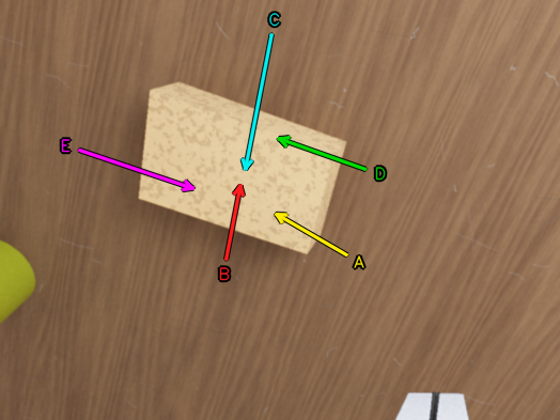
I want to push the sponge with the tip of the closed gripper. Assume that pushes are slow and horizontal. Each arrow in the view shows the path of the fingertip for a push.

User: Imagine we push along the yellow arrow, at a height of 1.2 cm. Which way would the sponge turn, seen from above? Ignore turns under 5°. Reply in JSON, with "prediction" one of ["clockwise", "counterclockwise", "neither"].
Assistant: {"prediction": "clockwise"}
